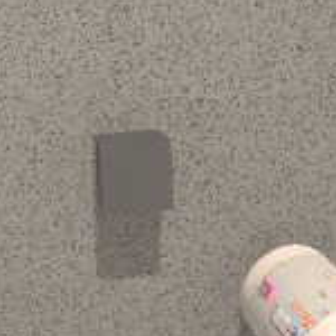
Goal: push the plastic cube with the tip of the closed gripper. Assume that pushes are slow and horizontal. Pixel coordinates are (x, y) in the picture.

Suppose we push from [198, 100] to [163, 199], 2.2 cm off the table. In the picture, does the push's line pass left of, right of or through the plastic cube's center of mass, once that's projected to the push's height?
Right of it

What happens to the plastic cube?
It slides, and turns clockwise by about 15° (seen from above).
